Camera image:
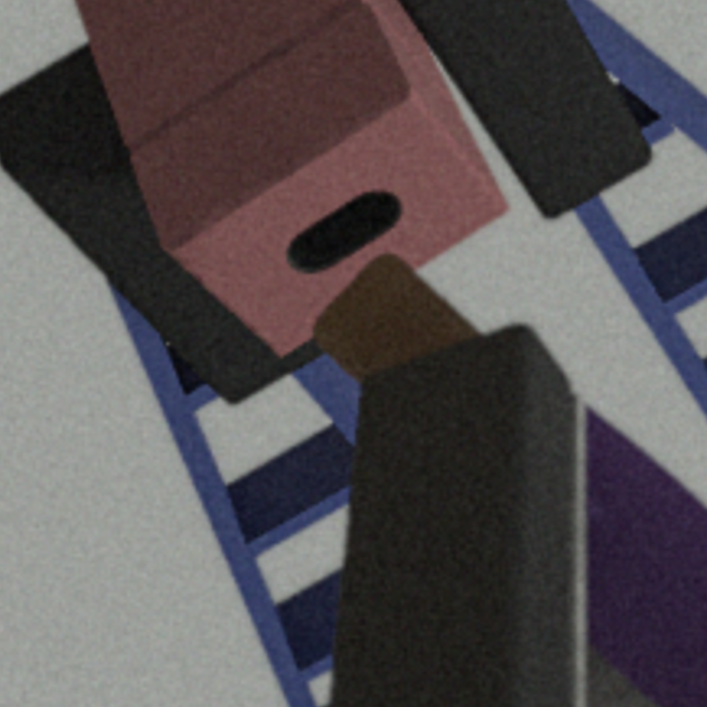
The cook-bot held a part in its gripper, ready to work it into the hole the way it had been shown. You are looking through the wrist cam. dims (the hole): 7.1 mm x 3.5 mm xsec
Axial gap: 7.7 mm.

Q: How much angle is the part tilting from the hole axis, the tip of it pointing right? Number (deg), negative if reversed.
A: -20

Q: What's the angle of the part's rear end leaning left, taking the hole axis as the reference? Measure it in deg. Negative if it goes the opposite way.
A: -20

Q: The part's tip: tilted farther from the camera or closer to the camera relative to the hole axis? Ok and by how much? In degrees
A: Closer, 9°

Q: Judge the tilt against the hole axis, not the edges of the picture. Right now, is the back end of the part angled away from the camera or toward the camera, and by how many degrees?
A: Away from the camera, 9 degrees

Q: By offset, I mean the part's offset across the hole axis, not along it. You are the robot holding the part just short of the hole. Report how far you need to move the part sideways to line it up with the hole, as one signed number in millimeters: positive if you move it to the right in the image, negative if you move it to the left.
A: +0.9 mm

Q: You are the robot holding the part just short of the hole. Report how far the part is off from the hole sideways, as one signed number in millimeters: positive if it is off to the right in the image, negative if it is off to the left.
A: -0.9 mm

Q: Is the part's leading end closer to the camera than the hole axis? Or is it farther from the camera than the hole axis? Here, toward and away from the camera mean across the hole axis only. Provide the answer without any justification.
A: Closer

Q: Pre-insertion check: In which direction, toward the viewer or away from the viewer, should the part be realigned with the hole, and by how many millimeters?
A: Away from the viewer, 3.1 mm

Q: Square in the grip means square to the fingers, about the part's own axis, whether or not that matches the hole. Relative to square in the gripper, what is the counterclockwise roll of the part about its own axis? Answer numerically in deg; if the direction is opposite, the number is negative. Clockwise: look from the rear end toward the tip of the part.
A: 8

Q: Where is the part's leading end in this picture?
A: (354, 296)

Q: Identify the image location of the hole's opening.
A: (344, 232)

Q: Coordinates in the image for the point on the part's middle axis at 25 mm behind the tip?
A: (665, 590)

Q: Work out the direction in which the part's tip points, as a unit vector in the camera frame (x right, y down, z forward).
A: [-0.67, -0.59, 0.44]

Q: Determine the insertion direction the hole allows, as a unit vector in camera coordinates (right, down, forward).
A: [-0.36, -0.69, 0.63]

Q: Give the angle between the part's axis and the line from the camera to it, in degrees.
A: 59°

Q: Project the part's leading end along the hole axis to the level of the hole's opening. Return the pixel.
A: (315, 204)

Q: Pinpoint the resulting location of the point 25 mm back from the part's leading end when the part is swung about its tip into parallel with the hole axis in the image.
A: (507, 652)
